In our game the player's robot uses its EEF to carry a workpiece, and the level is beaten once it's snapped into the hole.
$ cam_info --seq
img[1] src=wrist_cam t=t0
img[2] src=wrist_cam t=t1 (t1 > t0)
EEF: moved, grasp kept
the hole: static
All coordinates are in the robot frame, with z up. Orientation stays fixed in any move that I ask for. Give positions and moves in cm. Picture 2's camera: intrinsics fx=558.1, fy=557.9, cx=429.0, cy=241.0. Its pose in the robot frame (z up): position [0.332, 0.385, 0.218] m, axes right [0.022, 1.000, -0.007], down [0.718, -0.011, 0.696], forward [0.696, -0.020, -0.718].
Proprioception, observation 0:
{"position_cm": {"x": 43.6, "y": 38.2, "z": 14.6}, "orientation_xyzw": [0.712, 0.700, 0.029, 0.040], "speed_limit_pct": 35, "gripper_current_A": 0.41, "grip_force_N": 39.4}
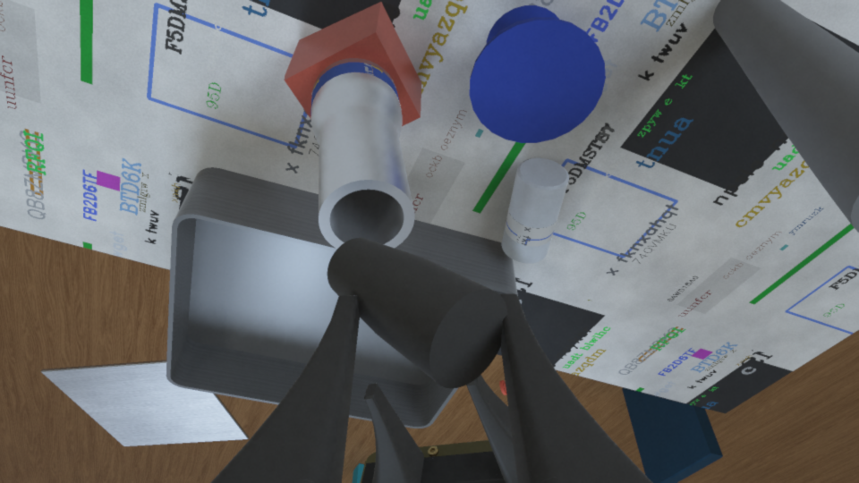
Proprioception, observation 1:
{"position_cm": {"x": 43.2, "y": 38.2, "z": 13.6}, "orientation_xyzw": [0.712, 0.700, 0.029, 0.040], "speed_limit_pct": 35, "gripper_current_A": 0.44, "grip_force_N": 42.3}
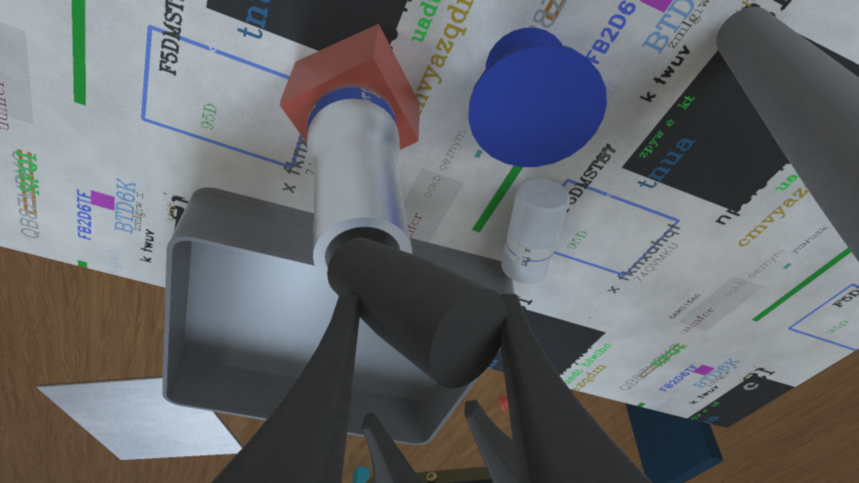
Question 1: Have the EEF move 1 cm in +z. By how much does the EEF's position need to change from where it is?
{"x": 0.0, "y": 0.0, "z": 1.0}
